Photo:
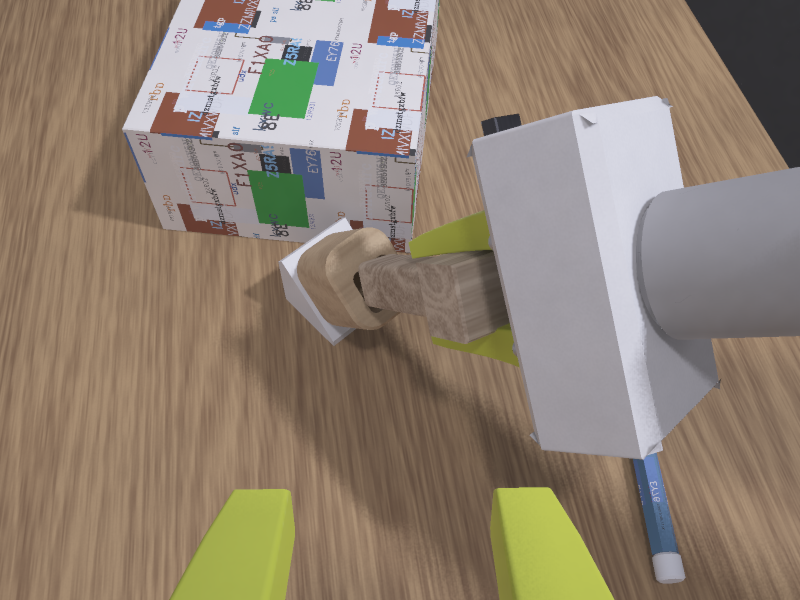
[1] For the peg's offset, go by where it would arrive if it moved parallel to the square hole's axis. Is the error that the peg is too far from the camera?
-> No
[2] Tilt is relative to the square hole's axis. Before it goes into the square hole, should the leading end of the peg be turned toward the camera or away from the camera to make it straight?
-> away
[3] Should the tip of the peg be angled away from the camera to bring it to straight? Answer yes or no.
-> yes
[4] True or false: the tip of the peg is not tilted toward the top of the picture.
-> False
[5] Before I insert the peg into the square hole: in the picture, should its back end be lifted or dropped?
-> Lifted
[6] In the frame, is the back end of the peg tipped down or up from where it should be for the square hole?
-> down
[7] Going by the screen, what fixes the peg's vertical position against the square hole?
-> Bring it lower
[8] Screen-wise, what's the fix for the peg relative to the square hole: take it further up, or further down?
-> Take it further down on the screen.
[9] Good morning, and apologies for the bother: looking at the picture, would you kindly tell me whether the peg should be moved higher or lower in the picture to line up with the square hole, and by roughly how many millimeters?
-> Lower, by 1.5 mm
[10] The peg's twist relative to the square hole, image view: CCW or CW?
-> CW
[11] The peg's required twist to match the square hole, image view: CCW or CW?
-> CCW
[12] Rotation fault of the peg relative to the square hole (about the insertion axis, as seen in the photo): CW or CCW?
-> CW
